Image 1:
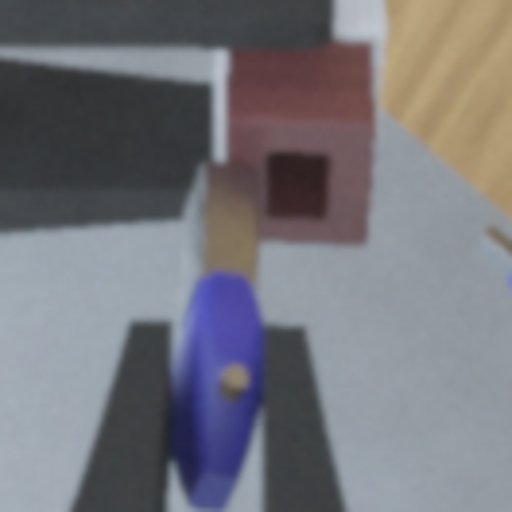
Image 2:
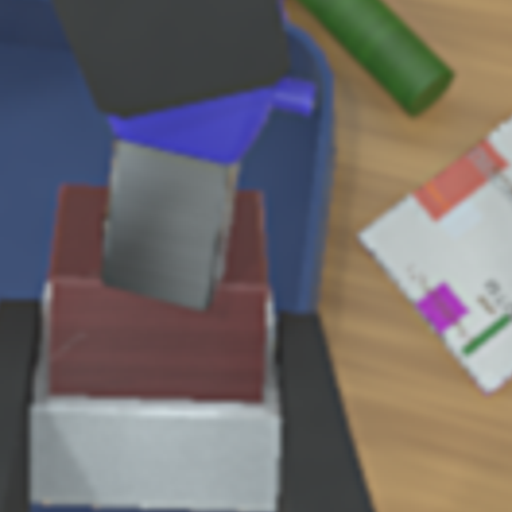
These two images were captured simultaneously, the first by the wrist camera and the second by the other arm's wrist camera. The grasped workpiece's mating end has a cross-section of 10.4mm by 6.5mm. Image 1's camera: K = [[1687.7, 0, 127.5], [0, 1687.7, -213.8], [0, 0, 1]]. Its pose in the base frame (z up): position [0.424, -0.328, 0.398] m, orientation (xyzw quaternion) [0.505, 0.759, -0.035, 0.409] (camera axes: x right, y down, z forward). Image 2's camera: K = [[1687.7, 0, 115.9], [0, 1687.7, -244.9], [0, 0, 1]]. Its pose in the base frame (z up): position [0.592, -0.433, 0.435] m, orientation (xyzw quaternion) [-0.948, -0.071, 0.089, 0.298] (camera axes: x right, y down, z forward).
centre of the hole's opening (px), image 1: (297, 186)
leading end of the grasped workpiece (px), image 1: (221, 189)
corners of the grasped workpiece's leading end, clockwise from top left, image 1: (203, 158), (259, 167), (239, 219), (185, 210)
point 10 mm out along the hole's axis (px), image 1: (298, 259)
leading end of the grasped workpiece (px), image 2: (160, 278)
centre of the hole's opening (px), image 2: (159, 232)
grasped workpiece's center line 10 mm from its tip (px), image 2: (173, 183)
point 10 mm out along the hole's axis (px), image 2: (161, 140)
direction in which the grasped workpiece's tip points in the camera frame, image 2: [-0.11, 0.95, 0.30]
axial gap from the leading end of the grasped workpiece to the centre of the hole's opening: 0.7 mm
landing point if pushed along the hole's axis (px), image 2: (160, 285)
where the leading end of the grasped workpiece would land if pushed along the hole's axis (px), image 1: (222, 184)
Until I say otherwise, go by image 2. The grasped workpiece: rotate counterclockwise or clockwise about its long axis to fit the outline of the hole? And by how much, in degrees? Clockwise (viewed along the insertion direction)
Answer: 12° counterclockwise
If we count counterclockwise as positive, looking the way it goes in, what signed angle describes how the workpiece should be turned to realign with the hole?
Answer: 12°
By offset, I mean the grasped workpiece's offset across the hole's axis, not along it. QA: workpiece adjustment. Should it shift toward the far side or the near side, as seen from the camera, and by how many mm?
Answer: Far side, 8.3 mm
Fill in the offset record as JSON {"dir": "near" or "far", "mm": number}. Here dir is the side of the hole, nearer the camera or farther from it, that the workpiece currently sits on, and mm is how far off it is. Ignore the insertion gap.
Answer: {"dir": "near", "mm": 8.3}
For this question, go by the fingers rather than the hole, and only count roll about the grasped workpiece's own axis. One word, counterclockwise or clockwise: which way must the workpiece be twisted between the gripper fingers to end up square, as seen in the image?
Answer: counterclockwise
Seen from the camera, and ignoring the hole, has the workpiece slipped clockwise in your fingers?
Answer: Yes
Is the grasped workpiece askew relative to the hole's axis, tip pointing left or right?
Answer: left
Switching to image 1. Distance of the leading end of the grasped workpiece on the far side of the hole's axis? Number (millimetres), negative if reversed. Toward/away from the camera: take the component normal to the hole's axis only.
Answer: 0.2
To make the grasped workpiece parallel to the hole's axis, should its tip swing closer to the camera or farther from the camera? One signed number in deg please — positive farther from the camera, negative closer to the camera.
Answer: 5
